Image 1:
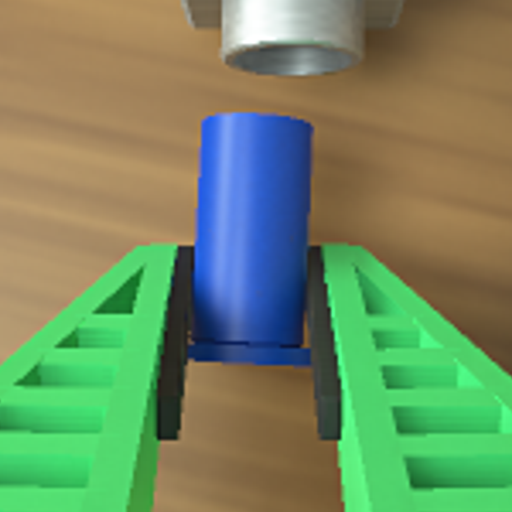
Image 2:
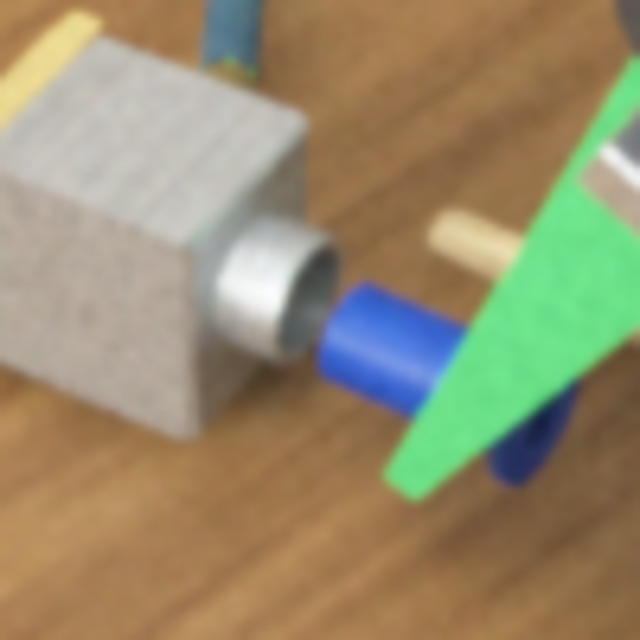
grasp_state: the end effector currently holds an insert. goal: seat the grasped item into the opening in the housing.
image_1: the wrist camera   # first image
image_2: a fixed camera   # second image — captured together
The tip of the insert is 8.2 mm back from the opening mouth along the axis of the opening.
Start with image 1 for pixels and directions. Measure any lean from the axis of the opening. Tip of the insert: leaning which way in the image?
Right

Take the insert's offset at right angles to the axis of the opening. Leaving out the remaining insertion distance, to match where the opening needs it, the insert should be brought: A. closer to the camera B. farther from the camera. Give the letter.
B

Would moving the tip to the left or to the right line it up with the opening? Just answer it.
right

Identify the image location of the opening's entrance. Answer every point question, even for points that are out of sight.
[292, 60]

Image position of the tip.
[257, 124]

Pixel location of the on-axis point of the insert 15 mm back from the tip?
[251, 250]

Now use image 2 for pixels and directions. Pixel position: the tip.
[349, 332]

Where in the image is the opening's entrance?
[310, 300]

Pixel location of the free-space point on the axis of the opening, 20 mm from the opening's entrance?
[447, 356]

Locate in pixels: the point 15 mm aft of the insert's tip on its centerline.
[450, 378]

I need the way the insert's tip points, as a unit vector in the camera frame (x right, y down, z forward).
[-0.81, -0.41, 0.42]

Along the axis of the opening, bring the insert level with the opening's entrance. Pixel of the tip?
[293, 309]

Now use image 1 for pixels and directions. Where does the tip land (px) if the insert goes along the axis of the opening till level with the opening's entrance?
[257, 57]

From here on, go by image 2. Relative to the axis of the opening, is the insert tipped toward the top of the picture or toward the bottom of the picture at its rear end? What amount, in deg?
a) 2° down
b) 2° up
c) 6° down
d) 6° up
a
